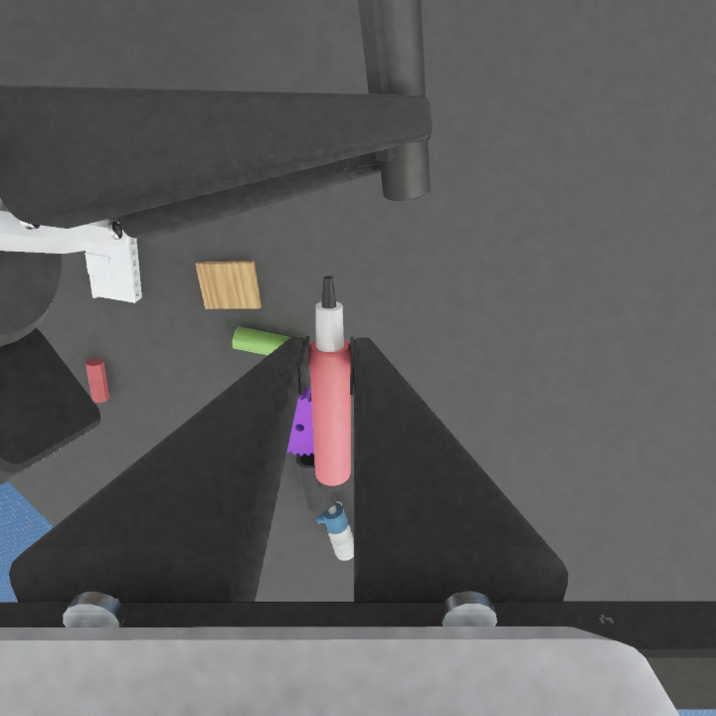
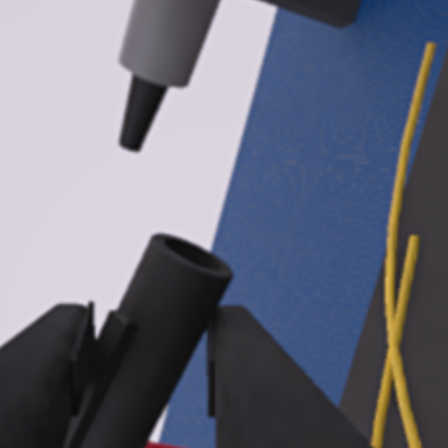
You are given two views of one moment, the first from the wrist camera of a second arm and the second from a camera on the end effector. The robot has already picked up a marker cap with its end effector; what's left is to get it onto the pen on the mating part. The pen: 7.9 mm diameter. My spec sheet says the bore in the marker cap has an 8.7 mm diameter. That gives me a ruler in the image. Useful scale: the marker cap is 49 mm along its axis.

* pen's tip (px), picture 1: (328, 277)
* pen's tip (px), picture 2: (129, 147)
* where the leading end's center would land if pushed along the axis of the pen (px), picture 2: (243, 126)
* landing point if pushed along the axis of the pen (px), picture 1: (402, 262)
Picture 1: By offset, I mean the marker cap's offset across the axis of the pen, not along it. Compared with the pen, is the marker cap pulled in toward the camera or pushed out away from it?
Pushed out
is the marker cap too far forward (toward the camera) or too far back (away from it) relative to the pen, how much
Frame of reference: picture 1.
too far back, 13.6 mm
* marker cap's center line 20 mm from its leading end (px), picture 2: (132, 378)
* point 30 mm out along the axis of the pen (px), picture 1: (325, 147)
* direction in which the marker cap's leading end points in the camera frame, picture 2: [0.44, -0.84, -0.32]
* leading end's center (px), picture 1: (406, 193)
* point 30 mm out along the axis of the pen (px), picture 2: (54, 381)
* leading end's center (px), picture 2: (193, 254)
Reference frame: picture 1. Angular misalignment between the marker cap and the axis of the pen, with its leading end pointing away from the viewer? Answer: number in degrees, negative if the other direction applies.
7
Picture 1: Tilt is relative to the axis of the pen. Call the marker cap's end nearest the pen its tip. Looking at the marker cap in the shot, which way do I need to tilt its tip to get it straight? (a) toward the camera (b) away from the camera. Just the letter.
a
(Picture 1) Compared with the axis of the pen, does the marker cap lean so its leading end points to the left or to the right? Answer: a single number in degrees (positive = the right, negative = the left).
9
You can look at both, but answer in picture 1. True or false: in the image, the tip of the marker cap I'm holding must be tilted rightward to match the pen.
False
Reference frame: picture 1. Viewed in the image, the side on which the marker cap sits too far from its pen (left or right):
Right
